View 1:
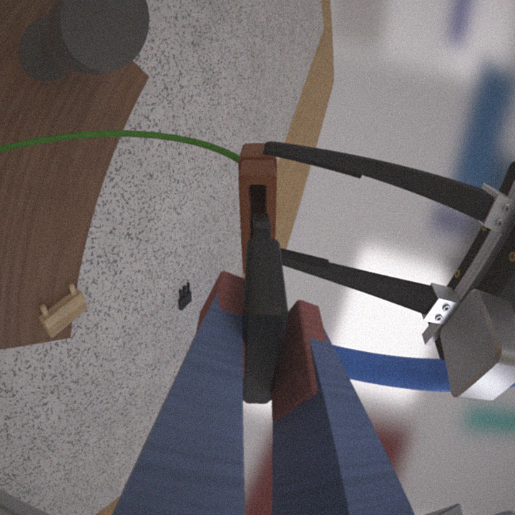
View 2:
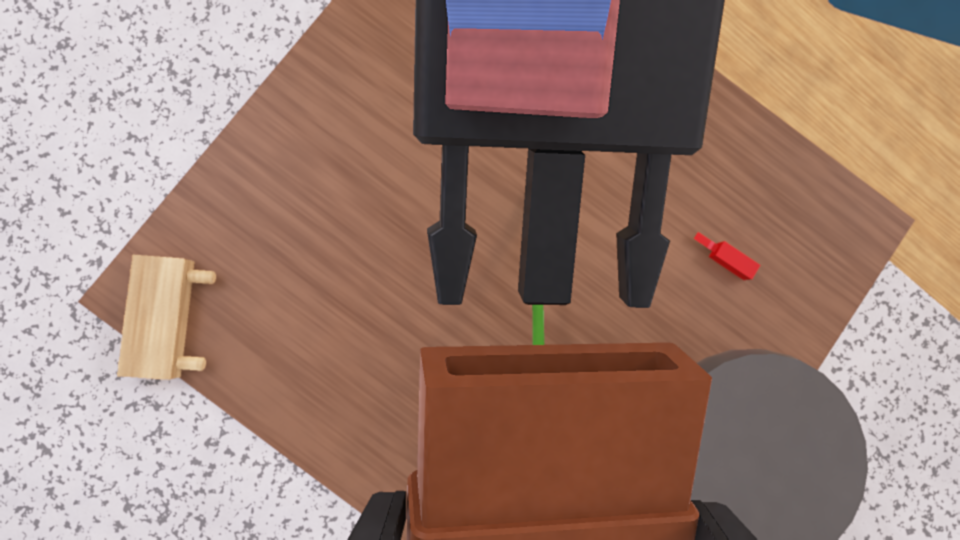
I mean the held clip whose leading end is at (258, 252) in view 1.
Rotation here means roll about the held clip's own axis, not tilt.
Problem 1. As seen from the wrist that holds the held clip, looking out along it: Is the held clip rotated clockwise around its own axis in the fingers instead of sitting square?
no
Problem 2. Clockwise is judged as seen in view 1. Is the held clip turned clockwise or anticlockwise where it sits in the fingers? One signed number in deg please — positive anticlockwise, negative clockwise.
23
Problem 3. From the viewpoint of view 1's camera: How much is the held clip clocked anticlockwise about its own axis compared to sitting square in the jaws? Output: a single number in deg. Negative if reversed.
23
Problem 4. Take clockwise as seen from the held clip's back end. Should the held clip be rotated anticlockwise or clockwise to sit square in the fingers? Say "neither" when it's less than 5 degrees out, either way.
clockwise
